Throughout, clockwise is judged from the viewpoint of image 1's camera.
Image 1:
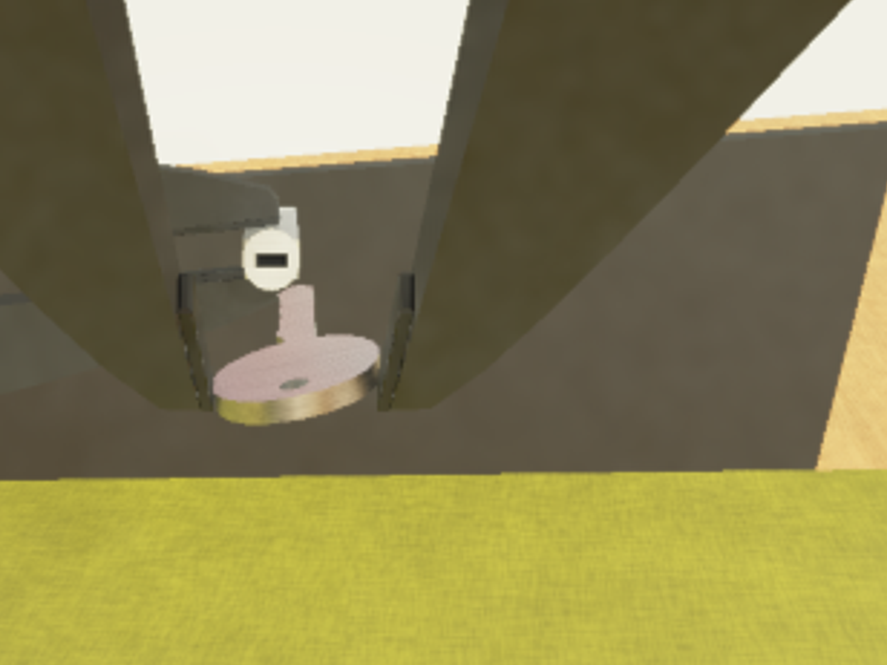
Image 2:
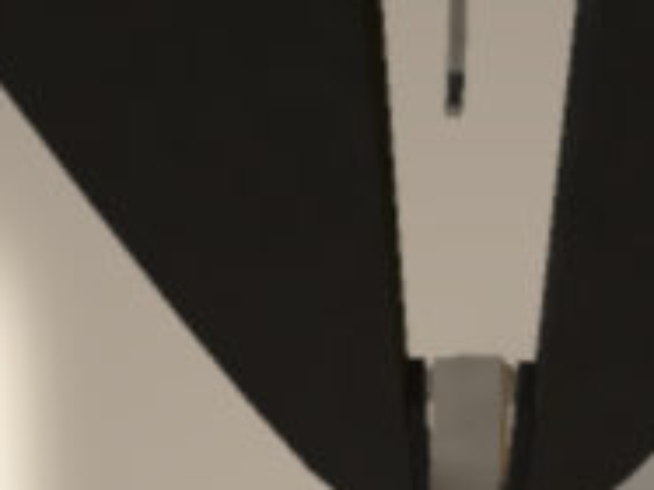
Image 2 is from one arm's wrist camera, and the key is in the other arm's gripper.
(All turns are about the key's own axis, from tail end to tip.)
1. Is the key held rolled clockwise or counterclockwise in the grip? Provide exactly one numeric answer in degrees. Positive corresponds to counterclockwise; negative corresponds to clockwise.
11
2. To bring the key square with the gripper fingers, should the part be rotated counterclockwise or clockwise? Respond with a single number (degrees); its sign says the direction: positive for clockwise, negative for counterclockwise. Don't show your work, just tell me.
11
